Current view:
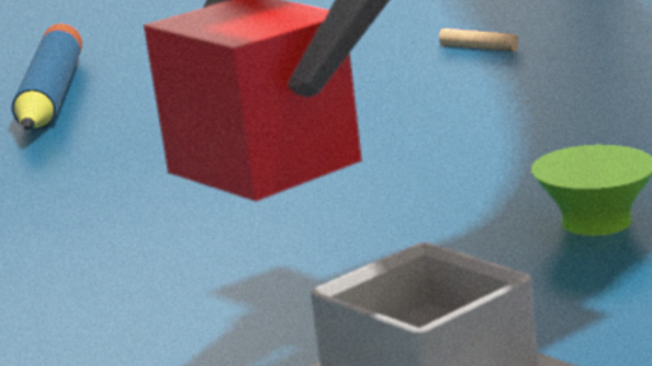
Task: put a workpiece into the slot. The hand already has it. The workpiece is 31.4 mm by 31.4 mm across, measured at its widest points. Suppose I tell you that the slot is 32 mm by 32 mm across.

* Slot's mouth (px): (421, 283)
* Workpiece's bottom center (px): (265, 167)
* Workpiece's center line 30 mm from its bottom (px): (248, 41)
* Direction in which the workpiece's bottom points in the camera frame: [0.02, 0.89, 0.45]
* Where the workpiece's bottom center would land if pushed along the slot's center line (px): (282, 292)
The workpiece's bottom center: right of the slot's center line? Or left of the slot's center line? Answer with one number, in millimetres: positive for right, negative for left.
-32.7
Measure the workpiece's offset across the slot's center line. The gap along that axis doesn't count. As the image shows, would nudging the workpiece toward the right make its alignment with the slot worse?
No
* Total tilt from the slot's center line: 0 deg
